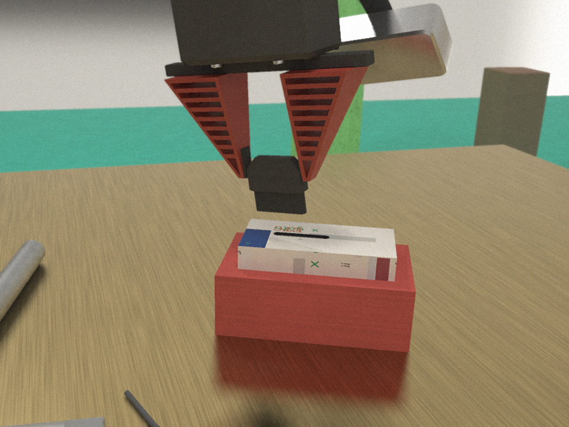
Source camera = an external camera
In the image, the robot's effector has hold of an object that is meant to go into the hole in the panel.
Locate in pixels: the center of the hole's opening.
(301, 235)
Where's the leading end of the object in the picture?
(281, 211)
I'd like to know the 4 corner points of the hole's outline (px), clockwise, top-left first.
(274, 231), (329, 235), (328, 239), (273, 235)
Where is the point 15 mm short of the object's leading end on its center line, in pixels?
(277, 183)
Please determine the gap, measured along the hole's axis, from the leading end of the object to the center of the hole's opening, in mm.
14
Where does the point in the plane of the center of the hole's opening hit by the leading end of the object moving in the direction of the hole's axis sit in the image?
(280, 237)
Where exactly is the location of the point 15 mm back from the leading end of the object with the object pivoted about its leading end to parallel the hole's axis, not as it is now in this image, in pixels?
(282, 183)
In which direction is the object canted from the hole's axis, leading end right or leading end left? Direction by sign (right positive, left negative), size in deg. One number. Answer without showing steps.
8.9
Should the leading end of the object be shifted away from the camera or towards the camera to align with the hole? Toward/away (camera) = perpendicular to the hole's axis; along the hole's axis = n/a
away
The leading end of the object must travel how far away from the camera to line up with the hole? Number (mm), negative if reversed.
4
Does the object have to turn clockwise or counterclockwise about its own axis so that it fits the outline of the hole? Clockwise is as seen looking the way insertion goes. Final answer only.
counterclockwise
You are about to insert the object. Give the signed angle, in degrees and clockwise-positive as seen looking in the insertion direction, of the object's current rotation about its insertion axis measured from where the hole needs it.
+23.5°
